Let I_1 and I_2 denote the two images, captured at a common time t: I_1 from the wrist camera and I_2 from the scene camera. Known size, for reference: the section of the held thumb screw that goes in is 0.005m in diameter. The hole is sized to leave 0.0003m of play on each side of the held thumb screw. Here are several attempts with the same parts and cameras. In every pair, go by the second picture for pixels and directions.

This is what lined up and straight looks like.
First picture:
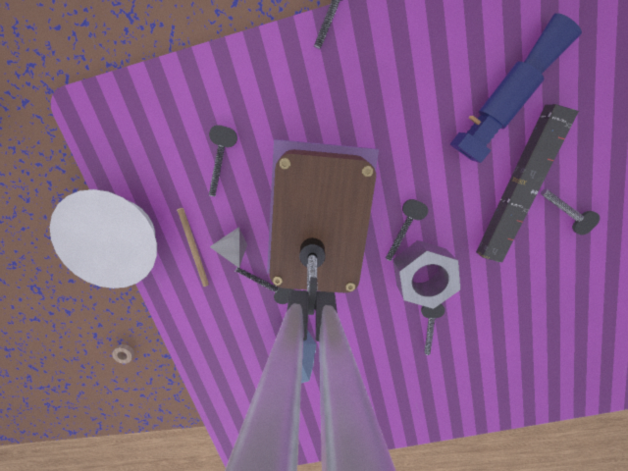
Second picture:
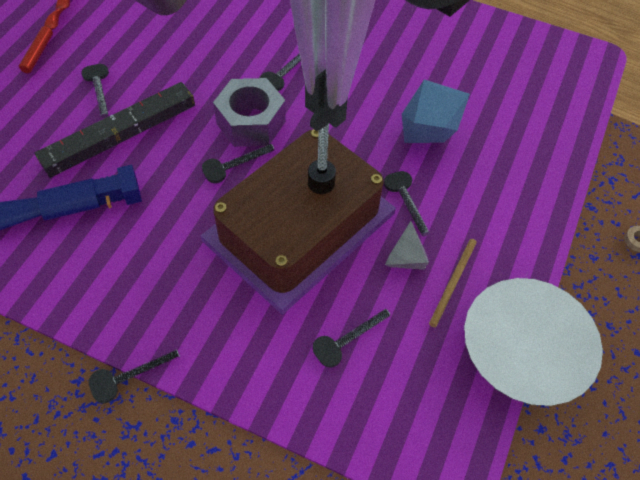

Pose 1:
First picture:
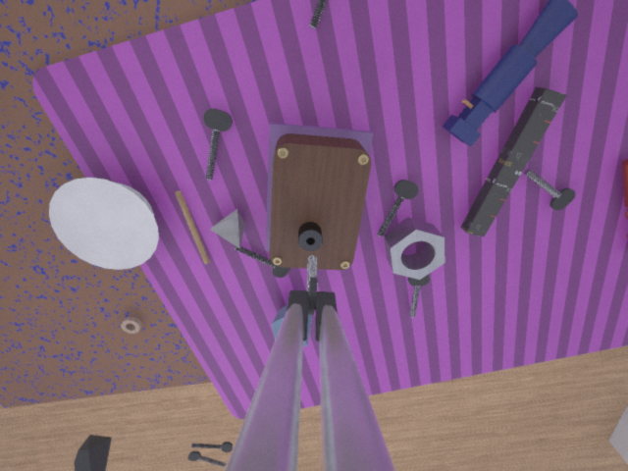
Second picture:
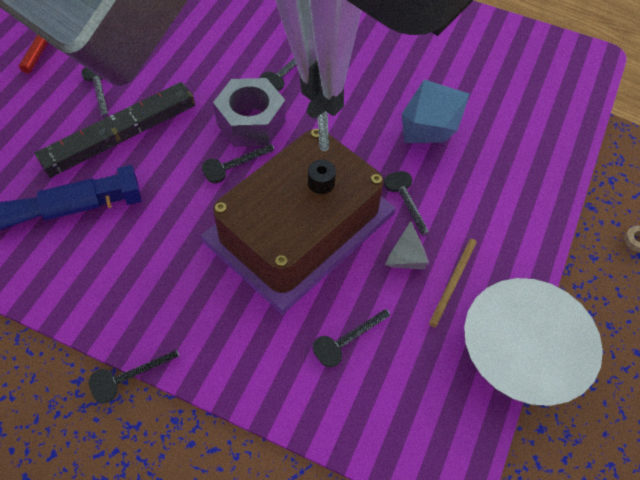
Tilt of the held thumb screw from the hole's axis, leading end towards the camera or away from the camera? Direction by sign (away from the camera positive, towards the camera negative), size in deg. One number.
8.7

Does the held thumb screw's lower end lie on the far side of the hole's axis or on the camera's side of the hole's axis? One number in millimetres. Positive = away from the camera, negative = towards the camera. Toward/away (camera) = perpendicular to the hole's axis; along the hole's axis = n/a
1
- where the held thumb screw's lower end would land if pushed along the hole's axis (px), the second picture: (323, 168)

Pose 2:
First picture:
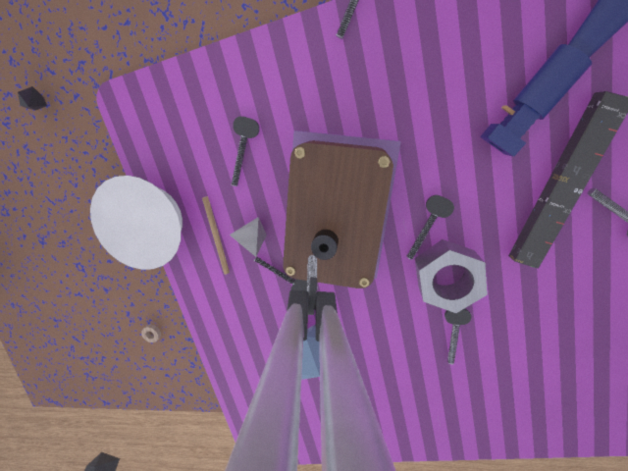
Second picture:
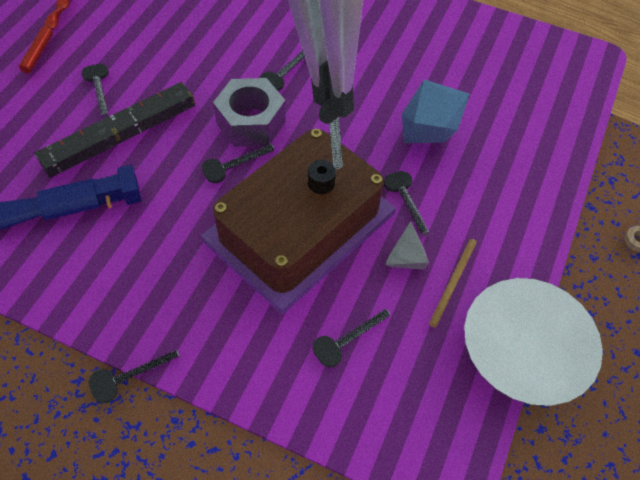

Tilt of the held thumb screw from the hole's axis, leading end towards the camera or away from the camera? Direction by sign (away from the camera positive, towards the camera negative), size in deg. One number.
-5.6

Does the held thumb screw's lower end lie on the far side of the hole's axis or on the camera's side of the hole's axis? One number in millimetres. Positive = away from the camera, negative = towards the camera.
1
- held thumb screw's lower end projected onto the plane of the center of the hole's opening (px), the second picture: (337, 169)
